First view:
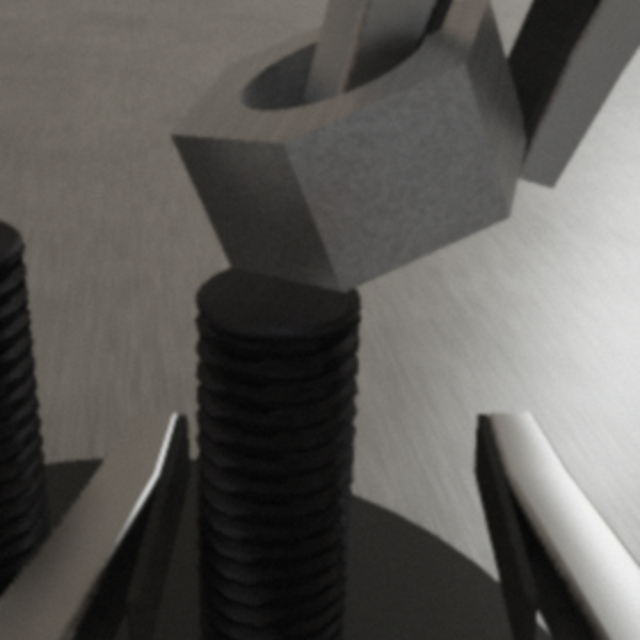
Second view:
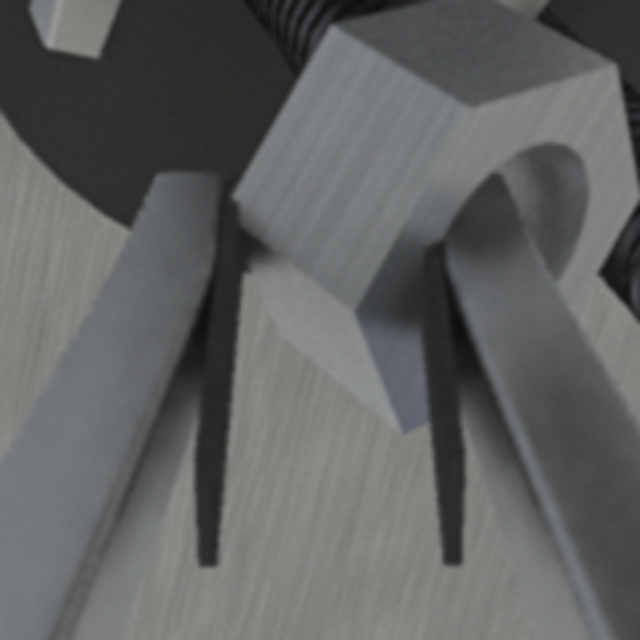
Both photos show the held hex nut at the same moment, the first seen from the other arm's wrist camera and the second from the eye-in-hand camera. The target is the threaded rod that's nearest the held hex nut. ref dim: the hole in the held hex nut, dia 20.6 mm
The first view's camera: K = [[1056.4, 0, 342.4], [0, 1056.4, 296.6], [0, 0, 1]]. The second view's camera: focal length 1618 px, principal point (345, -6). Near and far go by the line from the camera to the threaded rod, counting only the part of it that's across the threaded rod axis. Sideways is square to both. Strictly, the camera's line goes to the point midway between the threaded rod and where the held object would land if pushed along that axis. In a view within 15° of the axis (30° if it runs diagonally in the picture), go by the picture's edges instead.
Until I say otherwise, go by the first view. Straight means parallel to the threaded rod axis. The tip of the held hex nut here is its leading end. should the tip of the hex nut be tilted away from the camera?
no
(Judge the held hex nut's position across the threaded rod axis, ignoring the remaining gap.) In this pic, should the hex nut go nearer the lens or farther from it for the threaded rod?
Nearer
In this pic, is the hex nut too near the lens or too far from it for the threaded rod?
Too far
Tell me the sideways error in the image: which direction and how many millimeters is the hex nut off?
Right, 11.3 mm
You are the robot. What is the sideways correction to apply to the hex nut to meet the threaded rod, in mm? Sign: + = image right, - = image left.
-11.3 mm
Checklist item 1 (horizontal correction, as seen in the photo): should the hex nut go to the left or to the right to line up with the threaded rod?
Left
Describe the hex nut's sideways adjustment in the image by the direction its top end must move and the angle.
Right, 22°
